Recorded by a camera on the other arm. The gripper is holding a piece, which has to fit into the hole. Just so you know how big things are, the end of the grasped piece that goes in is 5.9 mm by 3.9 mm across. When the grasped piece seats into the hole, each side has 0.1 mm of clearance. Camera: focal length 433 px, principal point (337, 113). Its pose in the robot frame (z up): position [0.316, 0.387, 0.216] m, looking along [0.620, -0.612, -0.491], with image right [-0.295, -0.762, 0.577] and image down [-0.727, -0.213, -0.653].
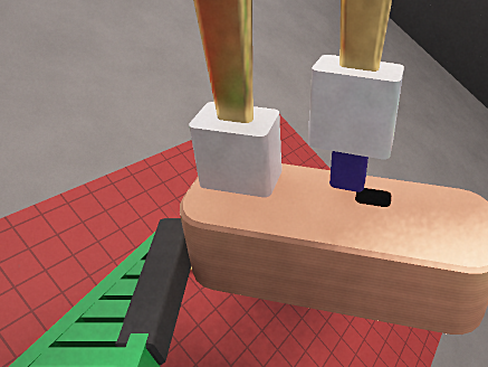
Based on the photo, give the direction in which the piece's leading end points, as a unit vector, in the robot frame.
[-0.38, -0.39, -0.84]
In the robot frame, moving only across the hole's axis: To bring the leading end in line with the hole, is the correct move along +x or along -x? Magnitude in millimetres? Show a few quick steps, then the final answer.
Move right ≈ 4.7 mm, along [-0.39, -0.73, 0.55]
Move farther from the camera ≈ -0.1 mm, along [0.88, -0.48, -0.02]
x: 4.7 × -0.39 + -0.1 × 0.88 = -1.9 mm
So: -x, 1.9 mm
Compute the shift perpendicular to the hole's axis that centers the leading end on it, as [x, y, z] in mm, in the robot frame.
[-1.9, -3.4, 2.6]
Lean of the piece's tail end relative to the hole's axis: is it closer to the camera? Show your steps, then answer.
If it were straight, the piece would be seen about 49° from end-on
It's seen about 56° from end-on
Its tail end leans 56 - 49 = 7° farther from the camera, so its leading end points closer to the camera
So: no
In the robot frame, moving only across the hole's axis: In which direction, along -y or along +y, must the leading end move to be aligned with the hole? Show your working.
Move right ≈ 4.7 mm, along [-0.39, -0.73, 0.55]
Move farther from the camera ≈ -0.1 mm, along [0.88, -0.48, -0.02]
y: 4.7 × -0.73 + -0.1 × -0.48 = -3.4 mm
So: -y
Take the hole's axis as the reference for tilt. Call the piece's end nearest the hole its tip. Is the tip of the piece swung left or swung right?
It's swung left.
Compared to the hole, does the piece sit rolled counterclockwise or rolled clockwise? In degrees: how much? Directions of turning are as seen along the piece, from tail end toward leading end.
clockwise, 2 degrees
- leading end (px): (347, 184)
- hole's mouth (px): (373, 197)
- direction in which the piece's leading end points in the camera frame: [-0.08, 0.91, 0.41]
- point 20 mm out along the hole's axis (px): (383, 97)
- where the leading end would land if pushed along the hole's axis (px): (346, 194)
